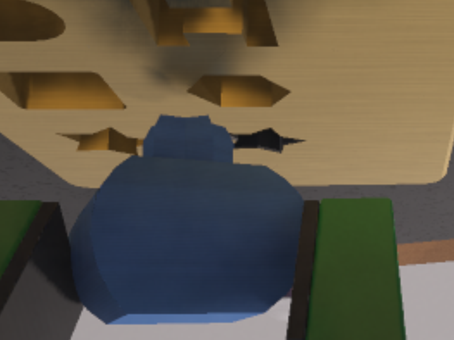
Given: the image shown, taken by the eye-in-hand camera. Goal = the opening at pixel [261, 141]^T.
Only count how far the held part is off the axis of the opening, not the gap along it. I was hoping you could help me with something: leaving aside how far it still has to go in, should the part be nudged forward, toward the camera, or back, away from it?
back
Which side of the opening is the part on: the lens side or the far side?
the lens side
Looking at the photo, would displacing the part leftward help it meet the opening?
No
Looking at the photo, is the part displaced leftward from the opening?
Yes
